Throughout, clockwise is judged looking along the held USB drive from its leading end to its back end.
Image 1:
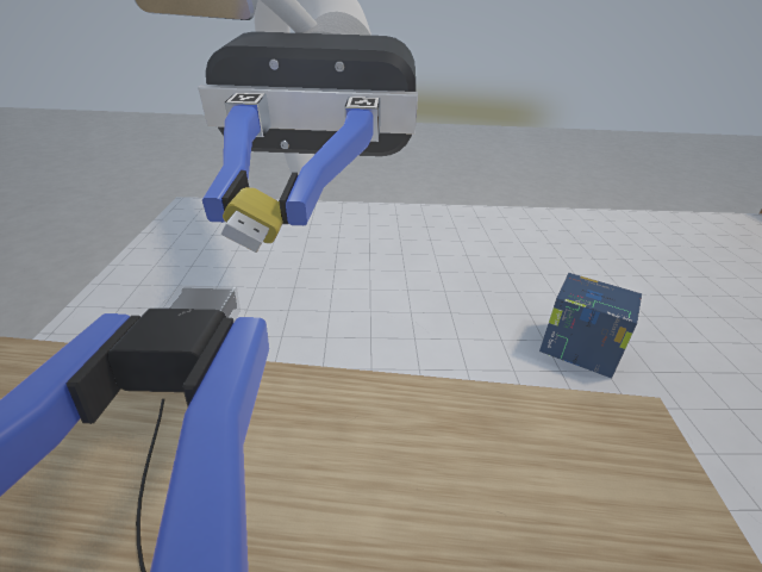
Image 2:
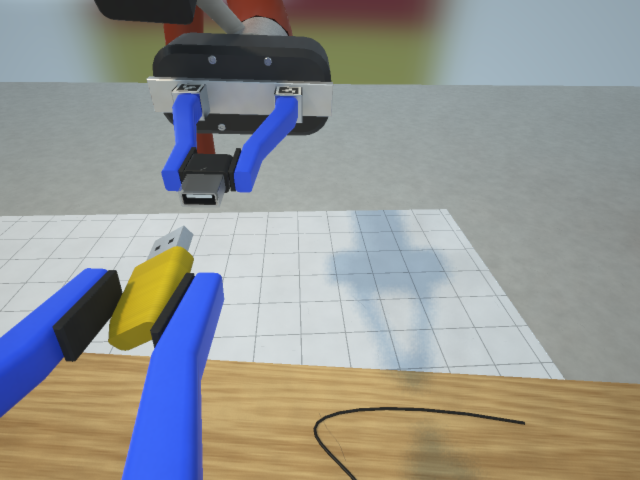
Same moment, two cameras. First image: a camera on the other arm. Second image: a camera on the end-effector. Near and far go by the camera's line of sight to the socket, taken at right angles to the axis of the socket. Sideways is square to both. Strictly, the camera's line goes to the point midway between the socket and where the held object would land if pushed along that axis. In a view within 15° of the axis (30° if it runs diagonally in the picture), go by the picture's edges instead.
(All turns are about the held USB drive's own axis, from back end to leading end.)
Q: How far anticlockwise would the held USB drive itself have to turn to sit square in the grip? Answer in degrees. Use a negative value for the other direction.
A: 30.8
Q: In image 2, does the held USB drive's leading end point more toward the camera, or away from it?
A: away
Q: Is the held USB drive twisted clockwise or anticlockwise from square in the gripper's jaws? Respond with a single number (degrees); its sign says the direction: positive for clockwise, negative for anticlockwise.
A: 30.8
